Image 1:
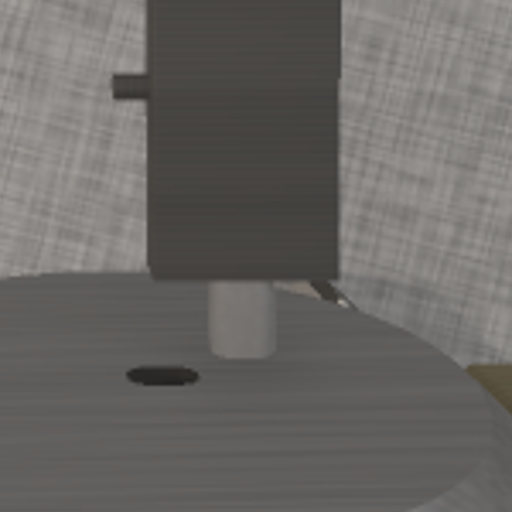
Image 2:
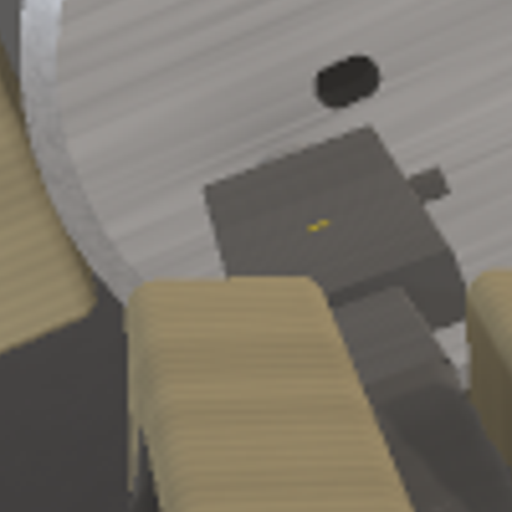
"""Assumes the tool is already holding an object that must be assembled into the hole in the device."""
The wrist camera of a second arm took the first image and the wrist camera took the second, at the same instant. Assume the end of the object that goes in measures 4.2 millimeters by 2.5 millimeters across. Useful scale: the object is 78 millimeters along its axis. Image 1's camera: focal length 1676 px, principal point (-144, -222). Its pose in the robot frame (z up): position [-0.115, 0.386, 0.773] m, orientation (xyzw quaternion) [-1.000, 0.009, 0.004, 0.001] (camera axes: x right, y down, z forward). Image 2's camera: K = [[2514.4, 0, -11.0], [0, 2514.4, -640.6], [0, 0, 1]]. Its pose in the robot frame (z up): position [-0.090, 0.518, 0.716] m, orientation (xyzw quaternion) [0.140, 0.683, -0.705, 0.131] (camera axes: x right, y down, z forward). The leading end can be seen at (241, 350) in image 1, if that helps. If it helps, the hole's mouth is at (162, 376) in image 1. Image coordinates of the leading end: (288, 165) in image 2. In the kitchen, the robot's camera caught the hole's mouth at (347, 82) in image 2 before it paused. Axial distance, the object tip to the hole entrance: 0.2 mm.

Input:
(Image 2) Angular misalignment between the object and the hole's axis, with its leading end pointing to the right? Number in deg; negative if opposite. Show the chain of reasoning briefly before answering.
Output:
Leading end at (288, 165)
50 mm back along its center line: (389, 392)
If it were straight, that would be at (405, 429)
The difference has a component of 15.2 px to the left
At about 21.24 px/mm, that's 15.2 / 21.24 = 0.7 mm
Its tail end leans asin(0.7 / 50) = 1° that way, so its leading end points to the right
Answer: 1
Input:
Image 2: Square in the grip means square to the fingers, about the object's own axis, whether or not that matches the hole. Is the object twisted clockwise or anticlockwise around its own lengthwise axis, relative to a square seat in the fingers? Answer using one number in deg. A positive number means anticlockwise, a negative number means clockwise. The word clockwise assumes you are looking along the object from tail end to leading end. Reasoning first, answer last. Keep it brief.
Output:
Across its leading end, its midline runs from (259, 175) to (317, 154)
Square in the fingers, that would run from (257, 165) to (319, 164)
So it's rolled about 18° anticlockwise
Answer: 18
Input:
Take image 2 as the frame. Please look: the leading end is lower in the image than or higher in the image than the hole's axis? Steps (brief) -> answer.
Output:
Leading end at (288, 165), hole at (347, 82)
Gap along the axis ≈ 0.2 mm
Pushed straight in, it lands at (288, 164)
Its miss has a component of 82.4 px toward the bottom of the picture
Scale that way ≈ 15.18 px/mm
Offset = 82.4 / 15.18 = 5.4 mm
Answer: lower
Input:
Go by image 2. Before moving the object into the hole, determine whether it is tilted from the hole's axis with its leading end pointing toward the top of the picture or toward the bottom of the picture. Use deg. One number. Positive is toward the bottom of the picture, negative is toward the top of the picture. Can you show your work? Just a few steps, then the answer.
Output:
Leading end at (288, 165)
50 mm back along its center line: (389, 392)
If it were straight, that would be at (405, 429)
The difference has a component of 36.5 px toward the top of the picture
At about 21.78 px/mm, that's 36.5 / 21.78 = 1.7 mm
Its tail end leans asin(1.7 / 50) = 2° that way, so its leading end points toward the bottom of the picture
Answer: 2
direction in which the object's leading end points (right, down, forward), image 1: [0.02, 1.00, 0.08]
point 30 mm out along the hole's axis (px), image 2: (419, 199)
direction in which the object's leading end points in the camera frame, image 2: [0.02, 0.10, 0.99]
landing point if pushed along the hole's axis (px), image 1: (241, 353)
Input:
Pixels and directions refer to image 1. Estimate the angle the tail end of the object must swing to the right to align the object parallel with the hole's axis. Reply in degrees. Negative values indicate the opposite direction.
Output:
0
